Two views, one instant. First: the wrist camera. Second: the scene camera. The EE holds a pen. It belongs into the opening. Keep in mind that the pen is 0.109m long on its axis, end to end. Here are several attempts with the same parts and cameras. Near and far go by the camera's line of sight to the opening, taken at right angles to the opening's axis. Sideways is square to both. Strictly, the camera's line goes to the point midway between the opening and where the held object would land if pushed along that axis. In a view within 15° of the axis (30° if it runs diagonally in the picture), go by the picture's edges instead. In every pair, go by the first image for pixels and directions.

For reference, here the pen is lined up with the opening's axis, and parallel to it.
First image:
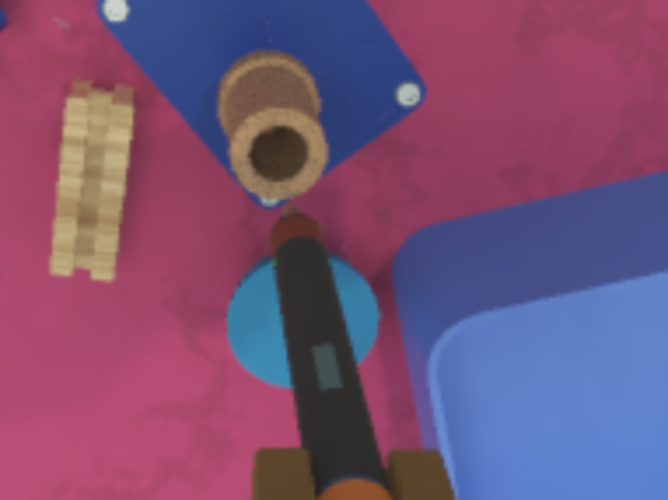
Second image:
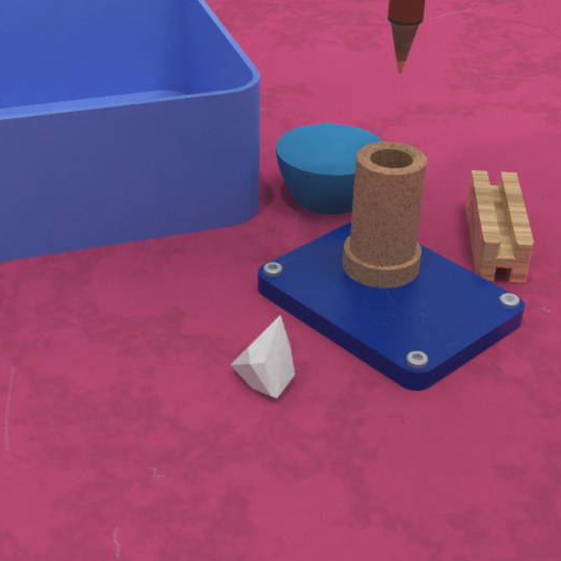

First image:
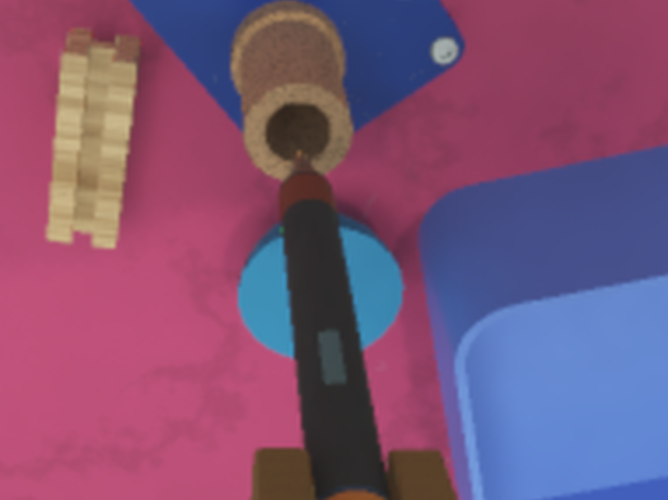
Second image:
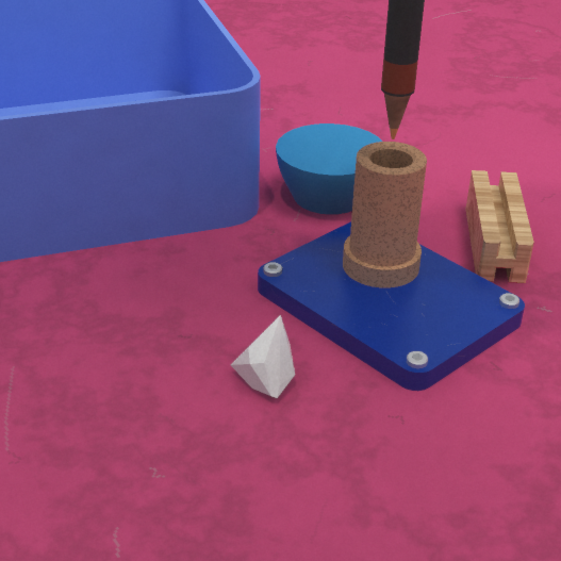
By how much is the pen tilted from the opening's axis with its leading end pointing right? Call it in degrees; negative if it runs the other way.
0
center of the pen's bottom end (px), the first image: (299, 152)
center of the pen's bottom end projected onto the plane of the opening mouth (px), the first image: (297, 139)

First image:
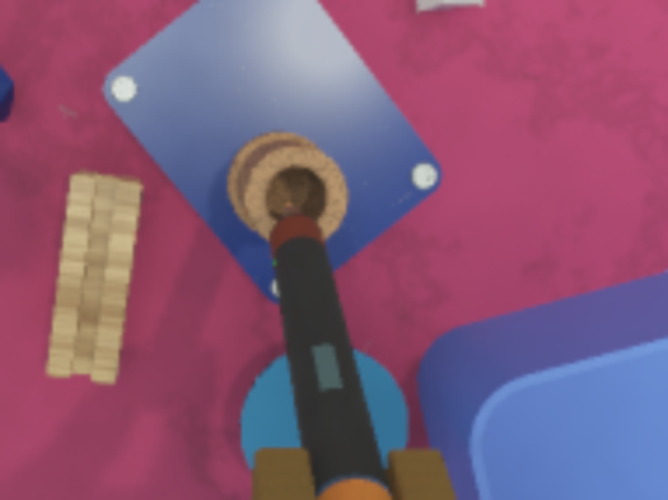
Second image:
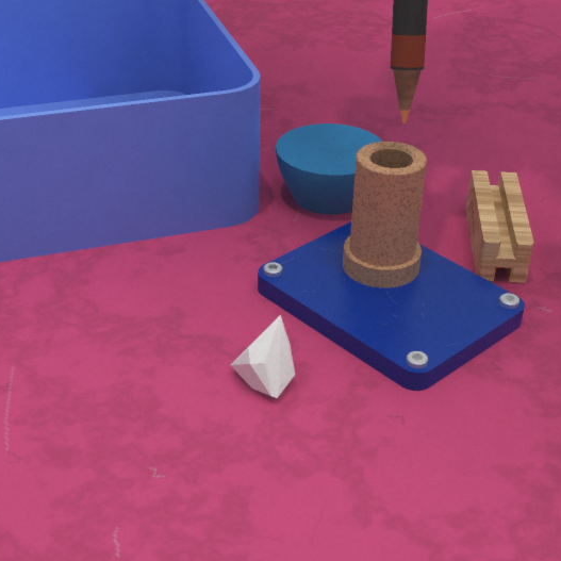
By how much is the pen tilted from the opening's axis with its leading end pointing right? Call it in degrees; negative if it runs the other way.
+1
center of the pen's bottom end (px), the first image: (288, 203)
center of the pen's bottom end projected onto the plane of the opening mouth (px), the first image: (283, 198)

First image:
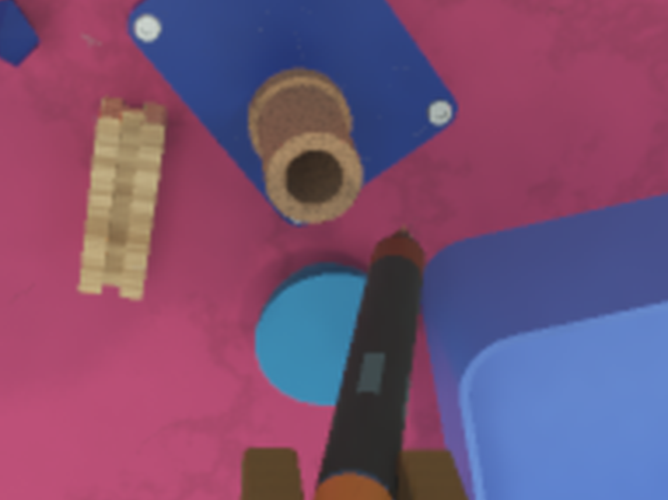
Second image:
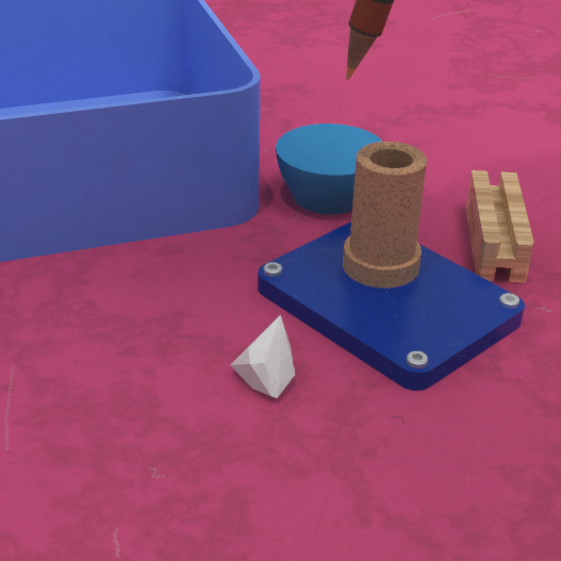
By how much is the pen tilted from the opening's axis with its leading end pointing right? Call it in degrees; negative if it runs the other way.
+12
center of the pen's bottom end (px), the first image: (403, 228)
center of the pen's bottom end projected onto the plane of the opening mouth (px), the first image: (383, 178)

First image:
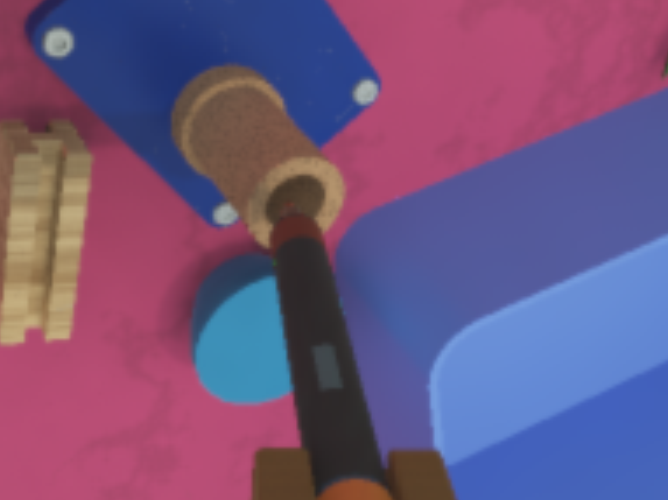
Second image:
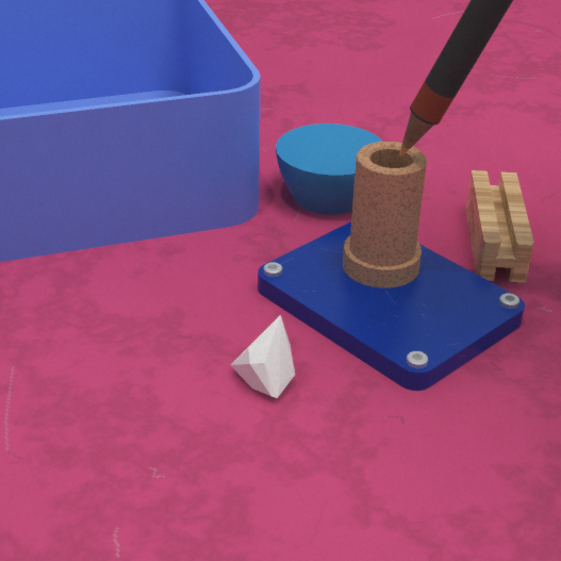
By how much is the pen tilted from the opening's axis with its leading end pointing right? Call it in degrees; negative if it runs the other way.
+11
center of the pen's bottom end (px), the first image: (288, 203)
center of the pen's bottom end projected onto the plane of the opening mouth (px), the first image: (286, 201)
